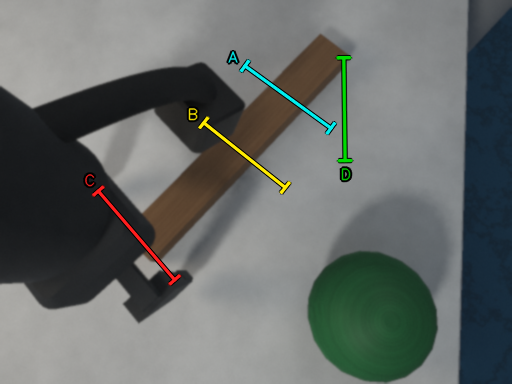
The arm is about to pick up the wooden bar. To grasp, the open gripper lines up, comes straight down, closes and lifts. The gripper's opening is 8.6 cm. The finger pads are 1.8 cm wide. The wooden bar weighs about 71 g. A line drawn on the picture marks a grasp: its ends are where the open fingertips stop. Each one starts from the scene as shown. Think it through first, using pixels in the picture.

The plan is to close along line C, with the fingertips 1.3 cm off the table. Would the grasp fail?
Open fingertips: [98, 191] and [174, 279]
Way in: clear.
The fingers overlap it by 0.7 cm from their tips.
Width at the pads: 2.8 cm
Once gripped, the pads press on it head-on.
Weight: about 71 g
Center of mass: [242, 144], 10.0 cm horizontally from the middle of where it's gripped
The pads can hold that.
Answer: No

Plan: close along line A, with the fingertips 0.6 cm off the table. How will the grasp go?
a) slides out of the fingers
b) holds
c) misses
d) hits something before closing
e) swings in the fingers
Open fingertips: [244, 65] and [330, 128]
Way in: clear.
The fingers overlap it by 1.4 cm from their tips.
Width at the pads: 2.8 cm
Once gripped, the pads press on it head-on.
Weight: about 71 g
Center of mass: [242, 144], 5.4 cm horizontally from the middle of where it's gripped
The pads can hold that.
Answer: b
